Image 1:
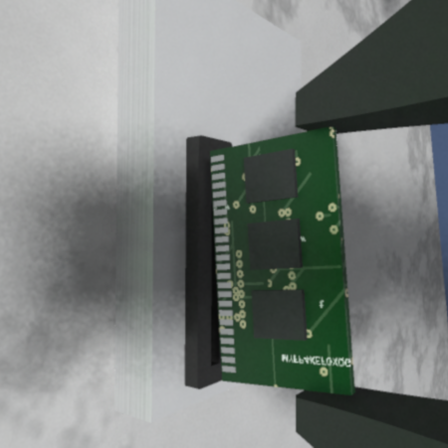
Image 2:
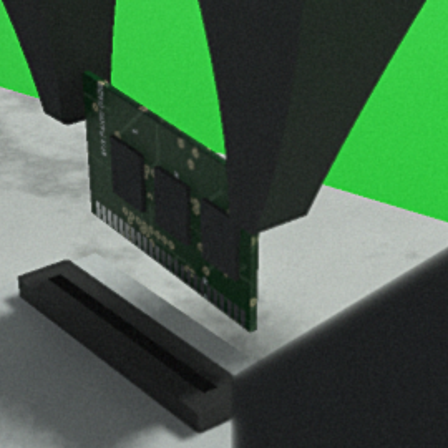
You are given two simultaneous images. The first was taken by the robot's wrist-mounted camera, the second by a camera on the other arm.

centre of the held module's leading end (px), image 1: (217, 264)
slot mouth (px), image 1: (215, 260)
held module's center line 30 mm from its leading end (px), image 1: (341, 258)
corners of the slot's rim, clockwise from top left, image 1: (212, 156), (220, 157), (219, 363), (211, 366)
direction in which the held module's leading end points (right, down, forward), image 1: [-0.86, 0.09, 0.50]
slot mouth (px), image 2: (127, 329)
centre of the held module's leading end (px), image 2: (169, 268)
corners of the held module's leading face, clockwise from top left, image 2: (93, 214), (99, 211), (254, 329), (247, 332)
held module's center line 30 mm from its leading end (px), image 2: (165, 126)
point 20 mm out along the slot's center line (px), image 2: (122, 235)
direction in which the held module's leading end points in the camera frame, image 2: [0.00, 0.77, 0.64]
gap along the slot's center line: 9.8 mm
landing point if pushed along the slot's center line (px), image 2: (170, 312)
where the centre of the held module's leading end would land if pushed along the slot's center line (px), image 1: (186, 262)
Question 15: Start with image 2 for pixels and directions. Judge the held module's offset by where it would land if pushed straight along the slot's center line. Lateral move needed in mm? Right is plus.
-8.4 mm
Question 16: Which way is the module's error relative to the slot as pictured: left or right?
Right
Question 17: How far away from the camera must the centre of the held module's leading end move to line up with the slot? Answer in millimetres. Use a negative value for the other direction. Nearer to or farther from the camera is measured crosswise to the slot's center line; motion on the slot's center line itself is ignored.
-5.6
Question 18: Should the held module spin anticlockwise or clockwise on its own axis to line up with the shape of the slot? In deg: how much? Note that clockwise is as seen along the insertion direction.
0 degrees
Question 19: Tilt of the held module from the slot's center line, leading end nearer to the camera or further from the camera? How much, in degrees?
further, 5 degrees
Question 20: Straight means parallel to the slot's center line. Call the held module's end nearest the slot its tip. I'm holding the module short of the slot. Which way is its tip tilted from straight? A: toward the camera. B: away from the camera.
B
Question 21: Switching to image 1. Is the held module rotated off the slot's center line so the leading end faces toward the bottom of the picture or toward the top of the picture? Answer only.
down
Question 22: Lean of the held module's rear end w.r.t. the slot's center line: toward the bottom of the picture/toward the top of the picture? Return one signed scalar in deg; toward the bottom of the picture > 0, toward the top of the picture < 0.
-5
